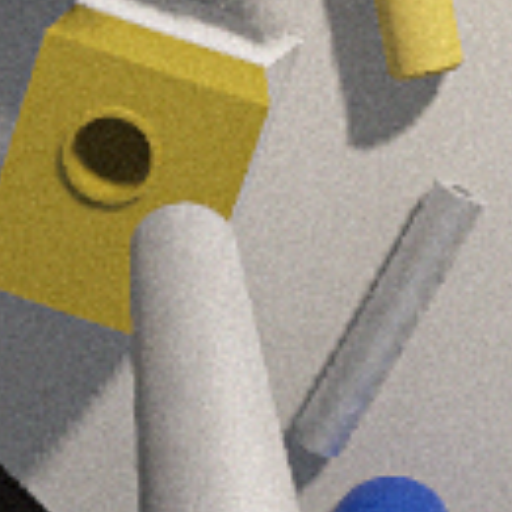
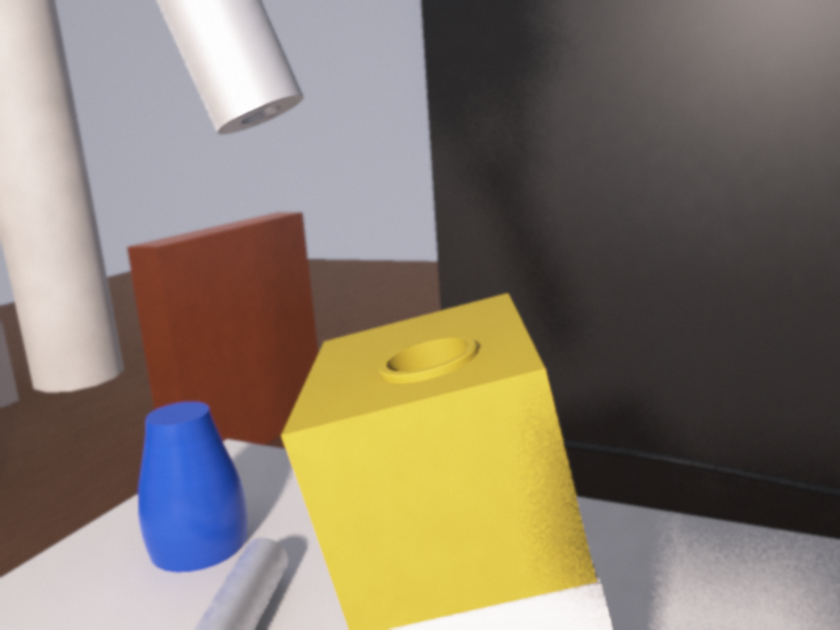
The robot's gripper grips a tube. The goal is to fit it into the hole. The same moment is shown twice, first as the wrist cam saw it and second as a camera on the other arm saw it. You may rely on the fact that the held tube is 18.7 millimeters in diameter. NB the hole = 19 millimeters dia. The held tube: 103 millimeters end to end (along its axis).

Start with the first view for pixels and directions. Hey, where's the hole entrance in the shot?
(110, 156)

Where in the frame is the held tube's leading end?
(182, 251)

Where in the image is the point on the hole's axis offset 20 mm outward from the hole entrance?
(99, 182)

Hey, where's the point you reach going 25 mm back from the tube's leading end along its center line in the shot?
(192, 324)

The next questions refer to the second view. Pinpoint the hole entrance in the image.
(426, 354)

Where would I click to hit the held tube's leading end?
(261, 115)

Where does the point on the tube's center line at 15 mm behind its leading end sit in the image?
(228, 43)

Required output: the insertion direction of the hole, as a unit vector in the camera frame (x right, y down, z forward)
[0.27, 0.93, 0.23]

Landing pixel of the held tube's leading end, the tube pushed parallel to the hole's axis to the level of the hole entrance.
(345, 382)

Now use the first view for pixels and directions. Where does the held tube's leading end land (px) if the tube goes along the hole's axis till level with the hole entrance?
(195, 161)

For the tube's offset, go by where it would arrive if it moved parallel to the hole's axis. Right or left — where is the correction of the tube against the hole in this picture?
Left

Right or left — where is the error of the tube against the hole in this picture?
Right

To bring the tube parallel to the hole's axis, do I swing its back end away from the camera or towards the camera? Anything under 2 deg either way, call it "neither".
Towards

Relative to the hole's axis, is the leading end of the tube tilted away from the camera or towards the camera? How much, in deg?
5 deg towards

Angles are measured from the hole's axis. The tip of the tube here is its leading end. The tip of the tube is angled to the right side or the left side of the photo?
It is angled to the left side.

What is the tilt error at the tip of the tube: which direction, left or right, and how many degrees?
Left, 8°

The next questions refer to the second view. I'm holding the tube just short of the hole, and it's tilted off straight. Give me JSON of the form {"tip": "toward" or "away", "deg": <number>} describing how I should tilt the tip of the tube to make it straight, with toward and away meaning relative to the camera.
{"tip": "away", "deg": 6}

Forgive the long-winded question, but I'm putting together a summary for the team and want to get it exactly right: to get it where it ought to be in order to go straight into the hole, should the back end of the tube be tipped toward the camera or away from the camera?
Toward
